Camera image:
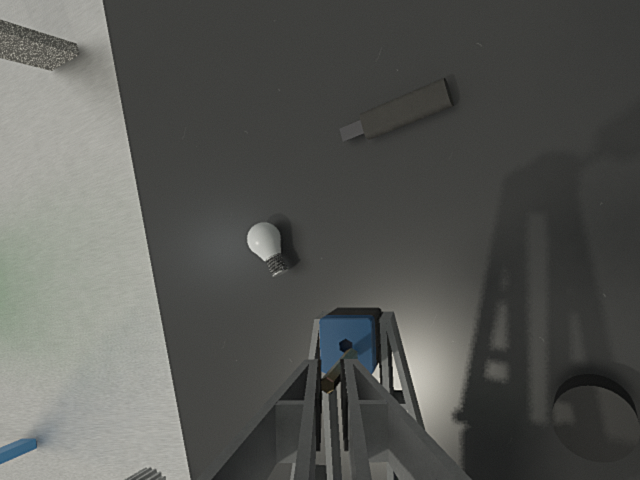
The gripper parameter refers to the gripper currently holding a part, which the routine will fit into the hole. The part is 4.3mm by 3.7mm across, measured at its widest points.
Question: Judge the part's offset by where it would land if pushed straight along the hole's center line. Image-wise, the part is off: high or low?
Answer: Low

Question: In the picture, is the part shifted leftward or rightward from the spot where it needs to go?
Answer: It's shifted rightward.

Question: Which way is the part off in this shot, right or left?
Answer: It's off to the right.
